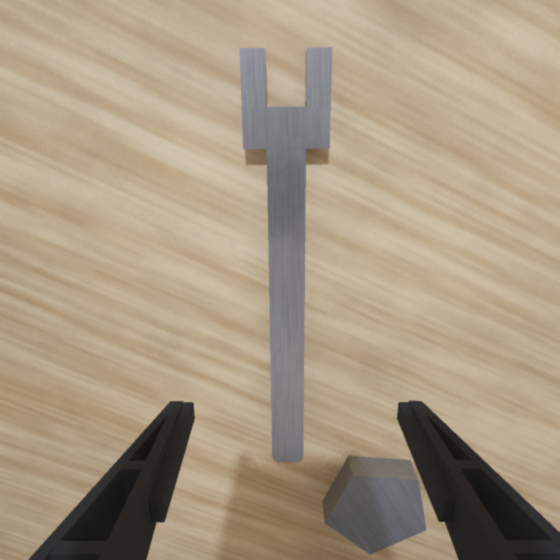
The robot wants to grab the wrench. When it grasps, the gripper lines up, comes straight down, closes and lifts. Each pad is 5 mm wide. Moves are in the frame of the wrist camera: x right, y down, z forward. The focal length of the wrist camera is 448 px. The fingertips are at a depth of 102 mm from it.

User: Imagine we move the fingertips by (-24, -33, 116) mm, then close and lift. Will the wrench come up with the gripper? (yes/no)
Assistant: no

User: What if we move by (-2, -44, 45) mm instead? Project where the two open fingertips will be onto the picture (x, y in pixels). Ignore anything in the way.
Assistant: (214, 236) and (354, 236)

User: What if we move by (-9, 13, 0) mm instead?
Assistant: (153, 465) and (355, 465)
